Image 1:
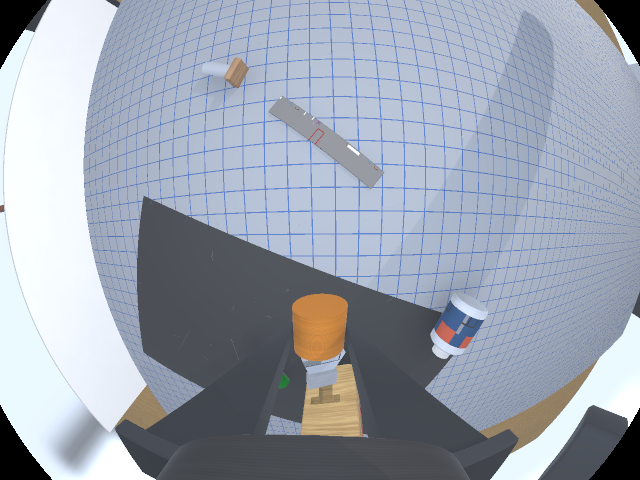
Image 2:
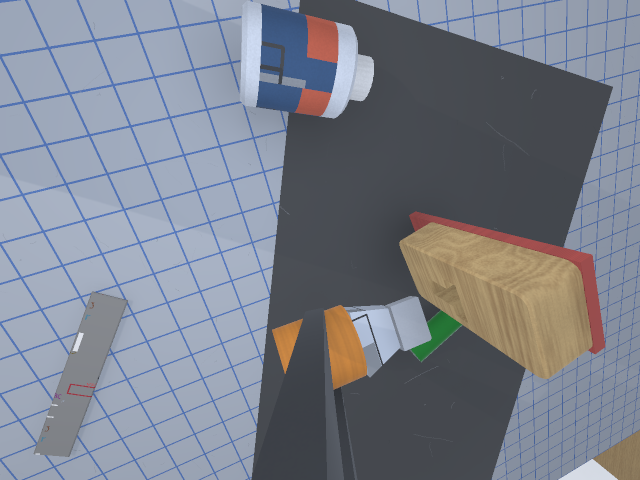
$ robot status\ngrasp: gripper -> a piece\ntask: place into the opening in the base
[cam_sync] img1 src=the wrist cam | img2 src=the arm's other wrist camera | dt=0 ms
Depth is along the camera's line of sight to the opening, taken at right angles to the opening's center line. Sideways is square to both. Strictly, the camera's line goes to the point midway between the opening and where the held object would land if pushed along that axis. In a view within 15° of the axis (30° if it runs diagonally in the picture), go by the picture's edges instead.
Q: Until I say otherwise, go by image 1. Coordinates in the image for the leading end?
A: (318, 377)

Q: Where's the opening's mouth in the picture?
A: (325, 392)

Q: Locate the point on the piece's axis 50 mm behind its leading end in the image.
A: (319, 332)

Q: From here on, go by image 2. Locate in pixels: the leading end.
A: (413, 314)

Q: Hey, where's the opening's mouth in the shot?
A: (445, 294)

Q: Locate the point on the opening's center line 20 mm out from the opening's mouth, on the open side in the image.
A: (414, 314)

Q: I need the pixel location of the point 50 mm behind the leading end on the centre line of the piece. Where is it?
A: (326, 349)

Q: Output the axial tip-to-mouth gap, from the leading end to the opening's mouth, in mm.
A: 19.7 mm

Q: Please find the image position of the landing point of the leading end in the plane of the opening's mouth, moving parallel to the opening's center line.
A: (443, 295)

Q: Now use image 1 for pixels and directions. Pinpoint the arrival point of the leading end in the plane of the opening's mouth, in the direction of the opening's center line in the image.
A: (323, 391)

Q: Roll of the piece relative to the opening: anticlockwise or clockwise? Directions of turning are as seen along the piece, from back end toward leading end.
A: Anticlockwise

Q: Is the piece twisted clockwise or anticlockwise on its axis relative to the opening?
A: Anticlockwise

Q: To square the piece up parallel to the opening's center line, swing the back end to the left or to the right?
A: Left

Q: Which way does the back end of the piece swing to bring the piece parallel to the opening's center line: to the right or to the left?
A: Left

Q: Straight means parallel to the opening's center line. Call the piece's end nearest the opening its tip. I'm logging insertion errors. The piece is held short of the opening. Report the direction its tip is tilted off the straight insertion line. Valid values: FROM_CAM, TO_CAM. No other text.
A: FROM_CAM

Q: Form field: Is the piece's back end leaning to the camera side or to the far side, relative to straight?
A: The back end leans 6° to the camera side.

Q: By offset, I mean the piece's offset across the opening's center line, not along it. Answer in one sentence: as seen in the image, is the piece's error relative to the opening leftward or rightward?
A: Its error is leftward.

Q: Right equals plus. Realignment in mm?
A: 1.0 mm

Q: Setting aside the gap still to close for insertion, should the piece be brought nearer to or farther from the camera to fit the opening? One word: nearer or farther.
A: nearer

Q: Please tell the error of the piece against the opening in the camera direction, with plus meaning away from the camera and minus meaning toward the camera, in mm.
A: +2.5 mm
